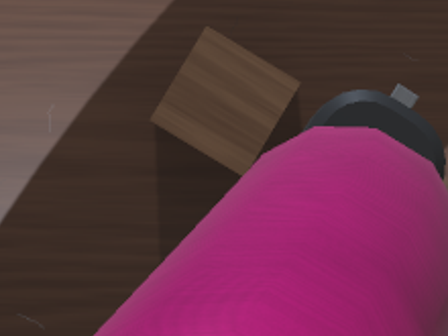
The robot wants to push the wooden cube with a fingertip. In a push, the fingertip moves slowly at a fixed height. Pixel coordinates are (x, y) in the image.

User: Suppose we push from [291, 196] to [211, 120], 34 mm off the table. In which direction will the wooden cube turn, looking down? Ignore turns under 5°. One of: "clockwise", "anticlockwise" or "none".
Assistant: clockwise
